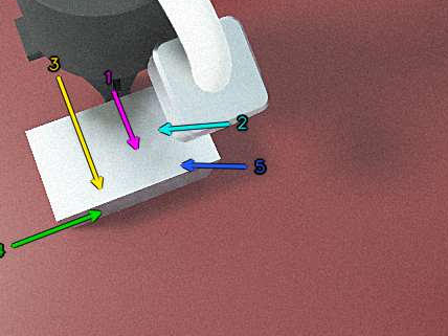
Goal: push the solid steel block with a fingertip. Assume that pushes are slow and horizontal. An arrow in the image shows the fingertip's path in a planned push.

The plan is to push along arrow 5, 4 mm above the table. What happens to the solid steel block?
It slides along with almost no turn.
